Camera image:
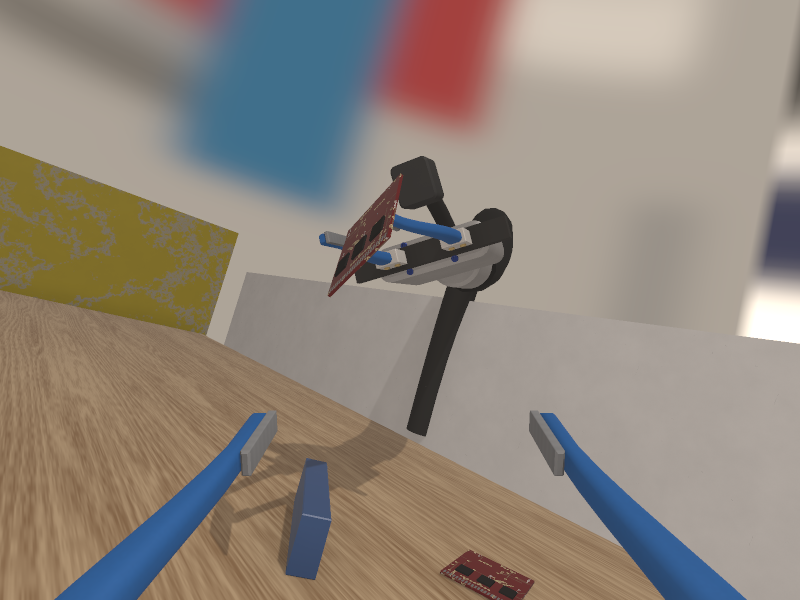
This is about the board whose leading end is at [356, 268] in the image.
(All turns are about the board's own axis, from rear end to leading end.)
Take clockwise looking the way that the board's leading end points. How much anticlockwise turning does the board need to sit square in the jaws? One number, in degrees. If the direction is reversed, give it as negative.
+26
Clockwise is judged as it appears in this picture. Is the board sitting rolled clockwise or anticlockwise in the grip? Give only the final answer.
Anticlockwise
